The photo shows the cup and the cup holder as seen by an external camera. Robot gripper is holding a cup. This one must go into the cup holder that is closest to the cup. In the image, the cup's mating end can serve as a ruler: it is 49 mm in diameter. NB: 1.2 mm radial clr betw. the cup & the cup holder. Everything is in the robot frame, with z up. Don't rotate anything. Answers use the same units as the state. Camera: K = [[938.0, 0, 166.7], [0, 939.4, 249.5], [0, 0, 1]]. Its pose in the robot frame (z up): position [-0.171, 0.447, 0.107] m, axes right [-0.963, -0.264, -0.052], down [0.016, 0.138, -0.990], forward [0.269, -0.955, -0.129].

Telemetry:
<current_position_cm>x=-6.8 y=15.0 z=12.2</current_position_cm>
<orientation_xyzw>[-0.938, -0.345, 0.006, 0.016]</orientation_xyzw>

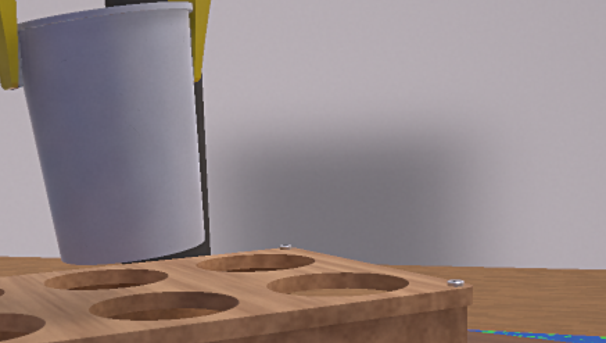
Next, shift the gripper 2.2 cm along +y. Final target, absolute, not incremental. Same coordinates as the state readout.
x=-6.8 y=17.2 z=12.2
